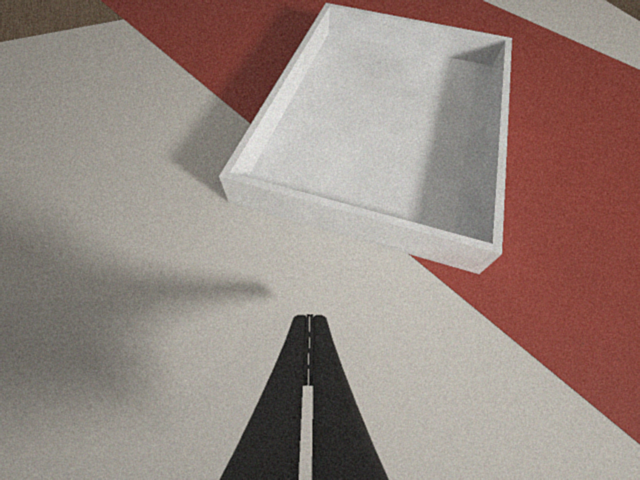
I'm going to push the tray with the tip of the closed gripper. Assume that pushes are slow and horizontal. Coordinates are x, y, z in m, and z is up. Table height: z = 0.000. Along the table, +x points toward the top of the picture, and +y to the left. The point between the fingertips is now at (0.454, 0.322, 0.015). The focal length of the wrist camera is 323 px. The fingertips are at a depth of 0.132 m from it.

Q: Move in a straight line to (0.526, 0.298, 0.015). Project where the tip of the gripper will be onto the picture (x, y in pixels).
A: (359, 182)

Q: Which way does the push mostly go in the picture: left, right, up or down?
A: up

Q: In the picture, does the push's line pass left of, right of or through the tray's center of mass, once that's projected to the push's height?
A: Through it

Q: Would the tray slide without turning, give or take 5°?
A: Yes.
